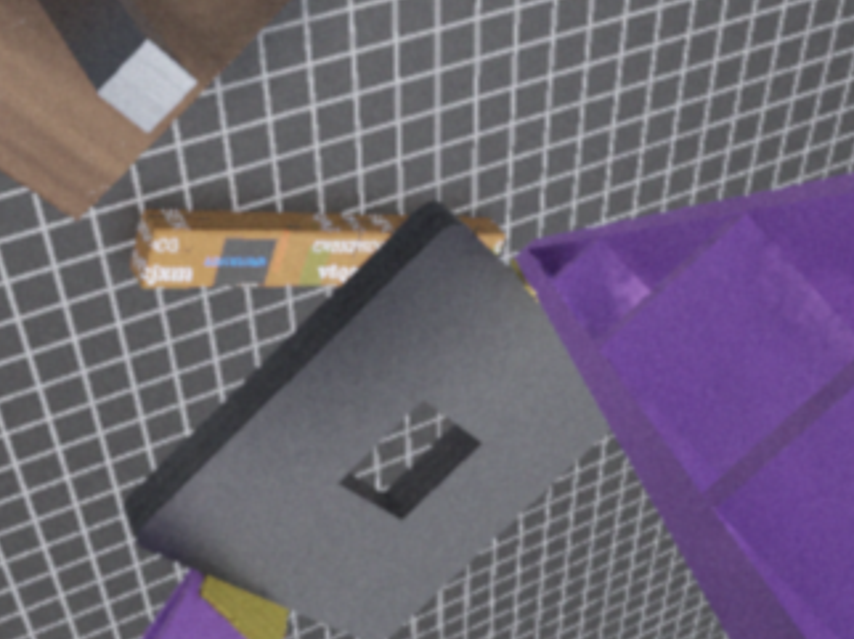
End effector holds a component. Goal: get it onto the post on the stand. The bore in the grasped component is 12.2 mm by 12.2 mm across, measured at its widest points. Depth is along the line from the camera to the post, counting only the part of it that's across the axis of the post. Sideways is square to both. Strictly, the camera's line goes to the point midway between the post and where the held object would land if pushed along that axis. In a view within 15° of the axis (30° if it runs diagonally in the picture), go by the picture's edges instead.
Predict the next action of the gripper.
It's lined up and straight, so guide it straight on.
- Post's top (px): [148, 87]
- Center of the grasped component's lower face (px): [392, 434]
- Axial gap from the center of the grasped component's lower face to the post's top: 82 mm
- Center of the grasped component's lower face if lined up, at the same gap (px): [395, 434]
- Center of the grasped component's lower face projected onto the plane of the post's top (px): [145, 87]
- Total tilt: 0 degrees
